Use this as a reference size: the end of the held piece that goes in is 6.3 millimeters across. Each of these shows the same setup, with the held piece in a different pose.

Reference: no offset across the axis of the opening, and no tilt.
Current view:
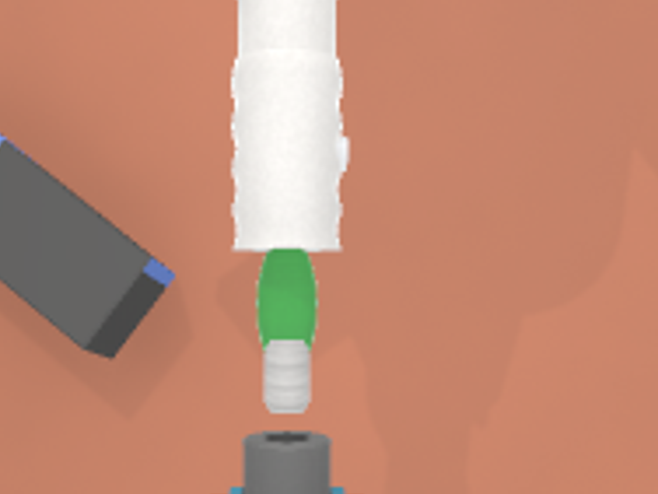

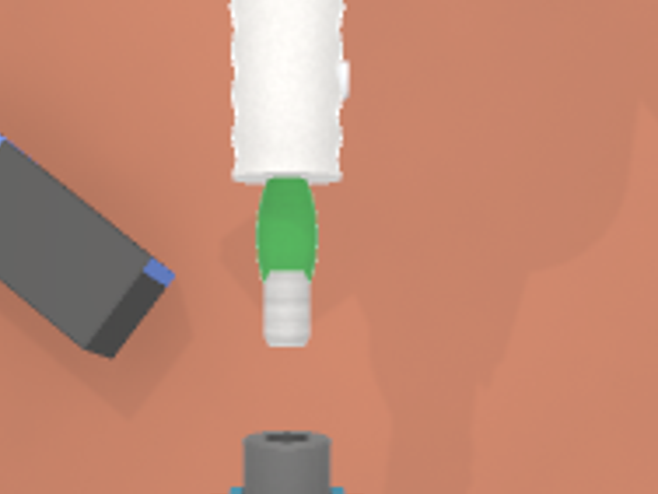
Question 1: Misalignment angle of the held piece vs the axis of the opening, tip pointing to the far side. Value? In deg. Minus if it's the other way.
0
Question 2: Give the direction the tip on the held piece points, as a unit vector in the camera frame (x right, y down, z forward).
[0.00, 0.98, 0.21]
